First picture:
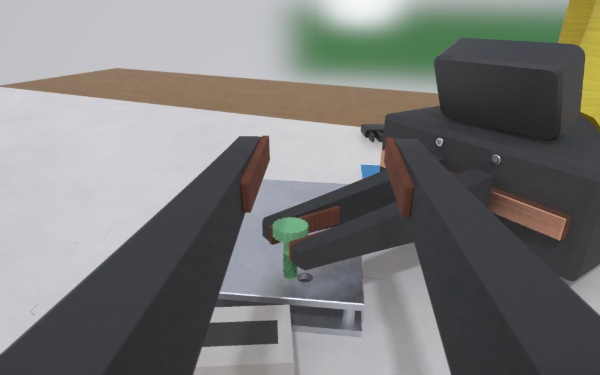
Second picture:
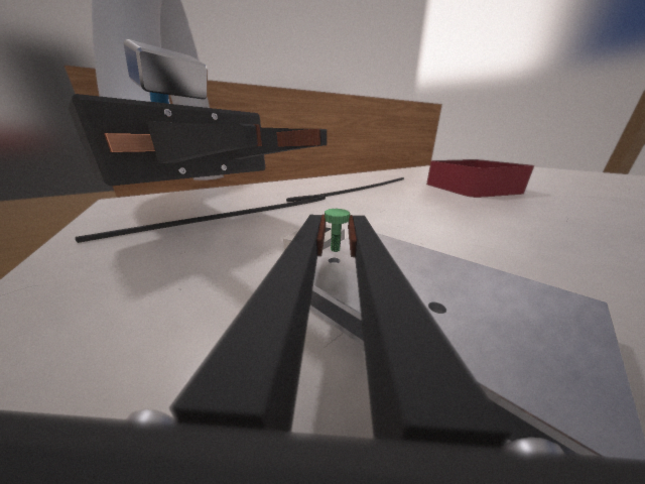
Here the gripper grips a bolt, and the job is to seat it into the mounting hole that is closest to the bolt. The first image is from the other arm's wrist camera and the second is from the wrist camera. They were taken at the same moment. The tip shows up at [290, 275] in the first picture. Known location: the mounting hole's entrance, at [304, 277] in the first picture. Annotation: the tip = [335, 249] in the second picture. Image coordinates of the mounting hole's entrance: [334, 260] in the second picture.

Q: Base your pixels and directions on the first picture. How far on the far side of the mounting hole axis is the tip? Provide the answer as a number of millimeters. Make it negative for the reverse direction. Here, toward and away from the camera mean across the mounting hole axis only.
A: -3.7
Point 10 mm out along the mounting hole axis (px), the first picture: [305, 257]
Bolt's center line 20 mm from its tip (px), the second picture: [336, 218]
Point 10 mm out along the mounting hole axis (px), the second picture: [334, 245]
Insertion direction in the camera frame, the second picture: [0.01, 0.91, 0.43]
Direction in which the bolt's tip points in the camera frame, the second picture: [-0.02, 0.90, 0.44]
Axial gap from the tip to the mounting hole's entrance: 3.4 mm
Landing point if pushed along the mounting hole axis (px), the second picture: [335, 254]
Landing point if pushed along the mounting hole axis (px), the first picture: [290, 282]
